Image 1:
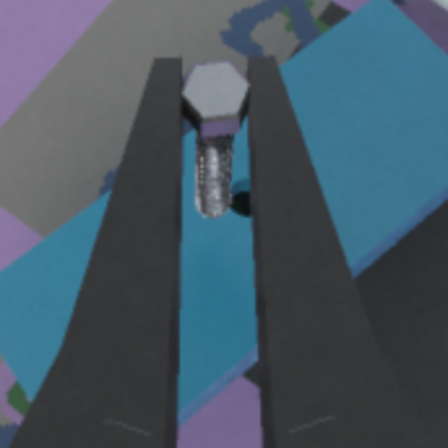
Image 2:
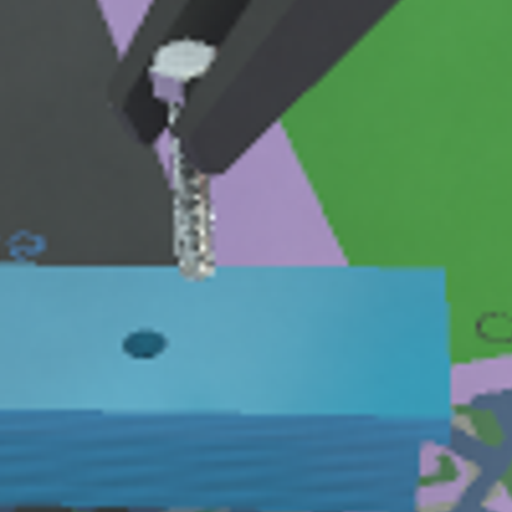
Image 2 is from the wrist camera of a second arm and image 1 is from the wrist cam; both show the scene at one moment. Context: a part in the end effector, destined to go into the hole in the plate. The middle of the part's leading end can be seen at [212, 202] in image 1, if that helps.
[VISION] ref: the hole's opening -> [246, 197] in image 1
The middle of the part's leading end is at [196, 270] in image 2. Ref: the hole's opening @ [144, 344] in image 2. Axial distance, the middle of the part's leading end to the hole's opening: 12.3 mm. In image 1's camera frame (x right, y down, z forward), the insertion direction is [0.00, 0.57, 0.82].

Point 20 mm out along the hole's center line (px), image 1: [249, 142]
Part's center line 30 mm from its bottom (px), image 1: [215, 102]
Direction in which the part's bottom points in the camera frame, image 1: [-0.02, 0.59, 0.81]
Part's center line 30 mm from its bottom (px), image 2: [185, 79]
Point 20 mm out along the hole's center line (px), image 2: [138, 229]
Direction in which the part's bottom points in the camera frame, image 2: [0.11, 0.69, 0.72]
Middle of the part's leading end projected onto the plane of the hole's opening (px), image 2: [198, 339]
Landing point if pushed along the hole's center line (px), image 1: [213, 233]
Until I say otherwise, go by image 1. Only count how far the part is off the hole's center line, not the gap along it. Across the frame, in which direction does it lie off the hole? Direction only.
left
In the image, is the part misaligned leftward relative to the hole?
Yes
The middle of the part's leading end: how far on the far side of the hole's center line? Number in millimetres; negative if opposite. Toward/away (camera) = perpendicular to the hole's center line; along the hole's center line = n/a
-5.7
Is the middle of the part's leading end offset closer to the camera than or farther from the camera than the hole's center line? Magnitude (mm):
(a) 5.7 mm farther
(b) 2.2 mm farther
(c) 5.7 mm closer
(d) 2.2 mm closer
c
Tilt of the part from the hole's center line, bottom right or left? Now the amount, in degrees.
Left, 1.1°
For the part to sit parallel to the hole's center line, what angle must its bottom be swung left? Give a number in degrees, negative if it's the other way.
-1.1
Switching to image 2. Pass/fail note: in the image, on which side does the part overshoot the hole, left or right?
Right
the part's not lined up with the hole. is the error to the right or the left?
to the right
